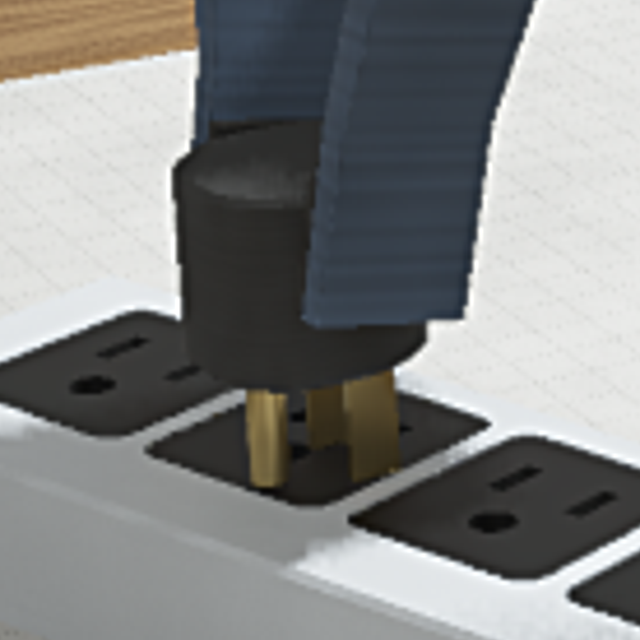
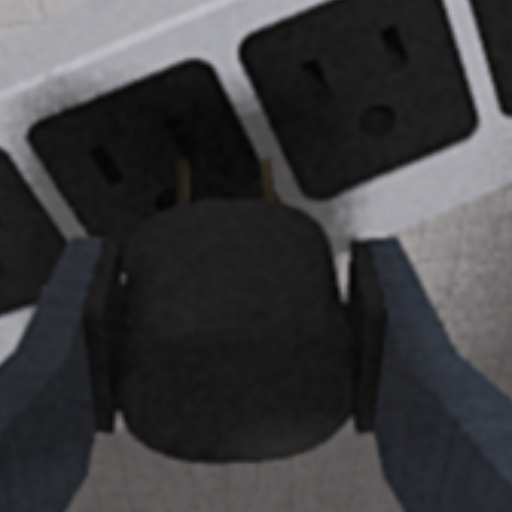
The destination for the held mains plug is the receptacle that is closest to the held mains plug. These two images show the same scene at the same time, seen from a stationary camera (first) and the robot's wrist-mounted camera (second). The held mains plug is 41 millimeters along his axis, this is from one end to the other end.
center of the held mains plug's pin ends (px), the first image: (316, 470)
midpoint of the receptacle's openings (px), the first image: (319, 436)
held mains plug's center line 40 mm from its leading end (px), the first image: (295, 168)
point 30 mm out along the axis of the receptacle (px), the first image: (317, 216)
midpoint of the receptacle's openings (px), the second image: (157, 176)
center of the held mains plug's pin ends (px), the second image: (224, 199)
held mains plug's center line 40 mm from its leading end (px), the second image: (238, 399)
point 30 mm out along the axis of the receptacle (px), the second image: (161, 309)
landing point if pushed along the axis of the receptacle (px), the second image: (224, 197)
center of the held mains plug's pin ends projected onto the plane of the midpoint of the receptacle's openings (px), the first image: (316, 473)
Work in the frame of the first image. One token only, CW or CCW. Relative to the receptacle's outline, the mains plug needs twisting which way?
CCW
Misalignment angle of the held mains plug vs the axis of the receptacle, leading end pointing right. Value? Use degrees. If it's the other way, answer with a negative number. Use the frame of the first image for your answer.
3
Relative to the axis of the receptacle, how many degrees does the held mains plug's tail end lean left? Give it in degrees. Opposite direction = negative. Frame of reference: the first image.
3
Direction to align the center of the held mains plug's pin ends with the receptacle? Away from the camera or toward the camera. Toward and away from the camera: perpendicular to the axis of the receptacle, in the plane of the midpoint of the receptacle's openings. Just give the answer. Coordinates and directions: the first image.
away
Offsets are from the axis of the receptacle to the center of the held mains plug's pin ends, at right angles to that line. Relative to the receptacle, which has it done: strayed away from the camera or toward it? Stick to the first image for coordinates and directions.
toward
